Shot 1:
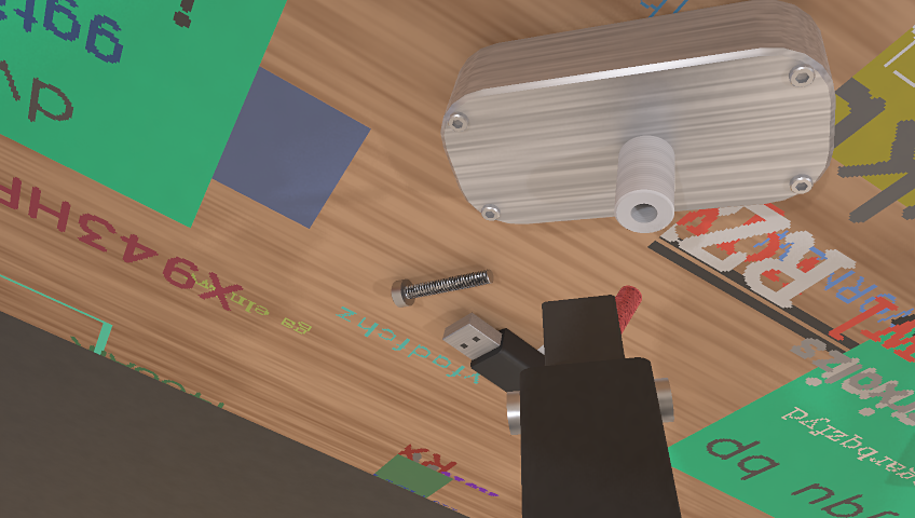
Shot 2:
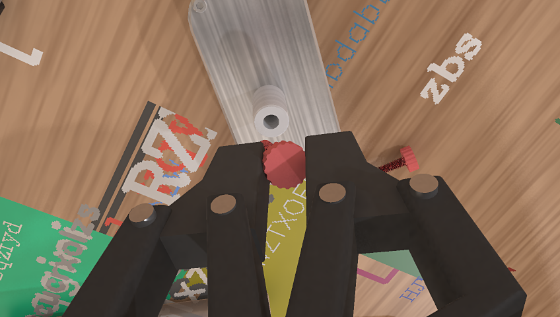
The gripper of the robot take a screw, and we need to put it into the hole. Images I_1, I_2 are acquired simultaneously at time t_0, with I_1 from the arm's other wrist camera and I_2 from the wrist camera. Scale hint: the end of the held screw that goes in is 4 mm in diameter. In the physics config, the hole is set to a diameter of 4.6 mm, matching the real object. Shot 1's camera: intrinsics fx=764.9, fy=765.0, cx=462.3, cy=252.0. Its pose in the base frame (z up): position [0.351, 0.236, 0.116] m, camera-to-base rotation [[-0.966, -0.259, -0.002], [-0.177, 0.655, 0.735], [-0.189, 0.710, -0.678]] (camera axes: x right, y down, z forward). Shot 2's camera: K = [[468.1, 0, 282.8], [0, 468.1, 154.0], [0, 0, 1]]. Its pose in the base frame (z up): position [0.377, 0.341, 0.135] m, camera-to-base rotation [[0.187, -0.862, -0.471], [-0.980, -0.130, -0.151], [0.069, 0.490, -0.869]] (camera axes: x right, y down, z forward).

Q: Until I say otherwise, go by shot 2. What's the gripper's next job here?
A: Swing the screw's tail end 10° left and 19° away from the camera, pivoting on its tip. Move the screw 2 mm right and 1 mm away from the camera. Then slide it straight in.
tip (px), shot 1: (631, 295)
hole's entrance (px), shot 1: (644, 213)
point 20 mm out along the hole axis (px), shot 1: (640, 298)
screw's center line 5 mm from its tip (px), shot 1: (620, 312)
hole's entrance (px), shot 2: (271, 121)
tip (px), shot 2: (264, 147)
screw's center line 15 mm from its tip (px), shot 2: (277, 157)
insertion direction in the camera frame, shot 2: [-0.07, -0.49, 0.87]
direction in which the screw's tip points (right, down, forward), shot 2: [-0.22, -0.17, 0.96]
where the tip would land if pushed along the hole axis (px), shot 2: (262, 118)
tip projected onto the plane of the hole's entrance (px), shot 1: (634, 222)
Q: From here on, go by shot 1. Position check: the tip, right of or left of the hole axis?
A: left
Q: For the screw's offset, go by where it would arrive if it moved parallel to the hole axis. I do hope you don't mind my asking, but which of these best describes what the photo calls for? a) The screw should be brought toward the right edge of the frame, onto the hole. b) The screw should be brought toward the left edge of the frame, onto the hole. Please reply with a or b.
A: a
